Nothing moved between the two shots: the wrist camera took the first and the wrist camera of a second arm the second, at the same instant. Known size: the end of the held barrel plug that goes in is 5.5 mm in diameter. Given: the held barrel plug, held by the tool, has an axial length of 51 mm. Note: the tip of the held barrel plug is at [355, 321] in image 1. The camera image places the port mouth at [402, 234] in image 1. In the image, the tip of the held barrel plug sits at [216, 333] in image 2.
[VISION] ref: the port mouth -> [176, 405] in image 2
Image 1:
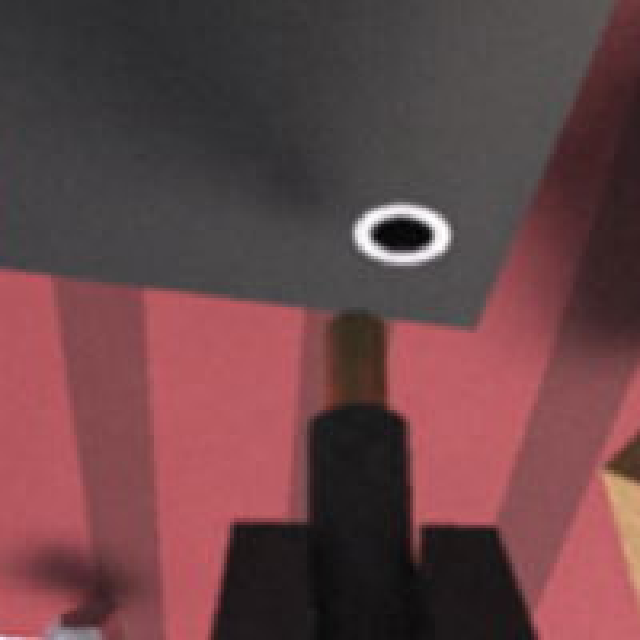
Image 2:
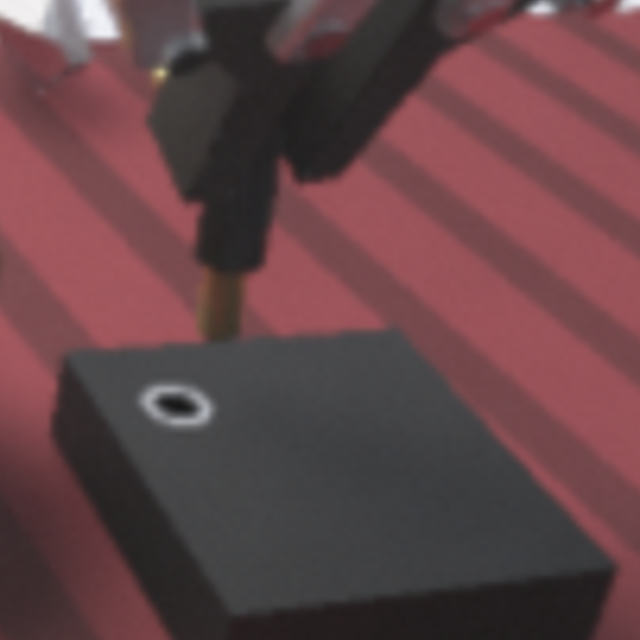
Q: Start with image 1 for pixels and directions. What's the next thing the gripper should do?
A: Tilt the held barrel plug's tail end 3.7 degrees left, pivoting on its tip. Move the held barrel plug 4 mm right. Then slide it straight in.
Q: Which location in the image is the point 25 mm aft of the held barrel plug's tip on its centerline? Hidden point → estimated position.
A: [361, 580]
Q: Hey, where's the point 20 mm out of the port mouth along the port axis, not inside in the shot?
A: [395, 423]
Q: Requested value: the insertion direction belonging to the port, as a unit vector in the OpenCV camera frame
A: [0.09, -0.83, 0.55]
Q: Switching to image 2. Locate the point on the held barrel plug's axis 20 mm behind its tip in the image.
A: [239, 189]
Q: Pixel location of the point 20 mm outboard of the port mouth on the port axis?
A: [206, 265]
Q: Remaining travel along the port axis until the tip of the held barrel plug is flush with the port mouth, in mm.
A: 10 mm
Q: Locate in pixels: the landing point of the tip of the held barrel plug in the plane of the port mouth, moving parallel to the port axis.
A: [202, 400]
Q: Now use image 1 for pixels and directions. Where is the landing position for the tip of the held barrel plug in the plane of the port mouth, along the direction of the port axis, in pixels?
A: [359, 233]
